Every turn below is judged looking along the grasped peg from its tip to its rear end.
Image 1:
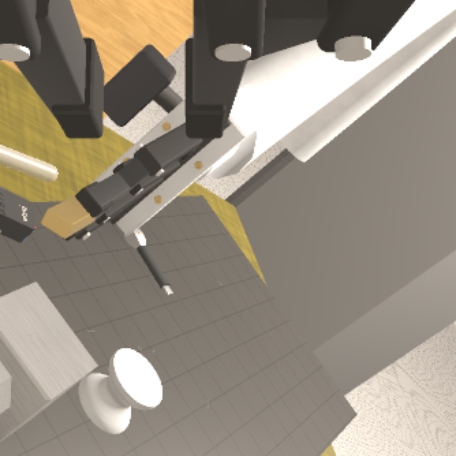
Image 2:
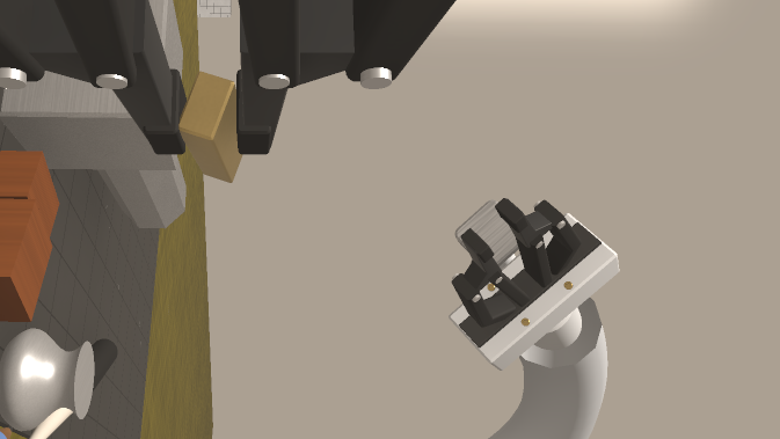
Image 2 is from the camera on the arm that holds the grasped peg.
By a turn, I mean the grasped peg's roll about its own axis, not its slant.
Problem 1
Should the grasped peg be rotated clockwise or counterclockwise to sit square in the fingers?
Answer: clockwise
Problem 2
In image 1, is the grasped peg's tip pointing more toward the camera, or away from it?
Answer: toward
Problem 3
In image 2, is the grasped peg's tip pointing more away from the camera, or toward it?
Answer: away
